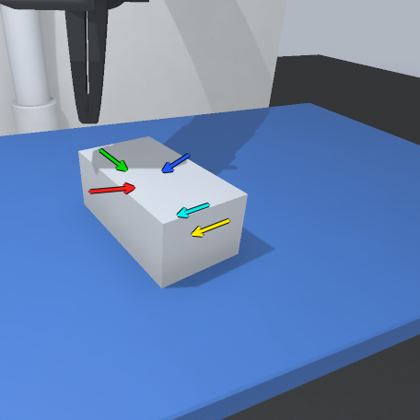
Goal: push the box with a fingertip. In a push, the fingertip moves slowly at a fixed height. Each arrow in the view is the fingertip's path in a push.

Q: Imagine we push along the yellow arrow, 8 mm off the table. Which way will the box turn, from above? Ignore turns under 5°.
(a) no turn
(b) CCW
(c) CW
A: c
